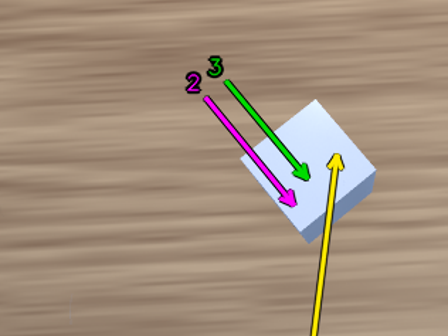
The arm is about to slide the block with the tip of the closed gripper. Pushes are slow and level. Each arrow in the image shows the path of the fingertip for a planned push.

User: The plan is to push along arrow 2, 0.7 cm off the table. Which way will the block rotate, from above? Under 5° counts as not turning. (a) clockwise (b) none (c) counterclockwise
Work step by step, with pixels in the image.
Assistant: The push goes from (206, 98) to (293, 203).
In the image, it goes mostly down.
The center of mass is at (311, 176). Projected to the push's height, it's at (314, 184).
The push's line passes left of the center of mass.
Pushing down, left of the center of mass, turns it counterclockwise.
Answer: c
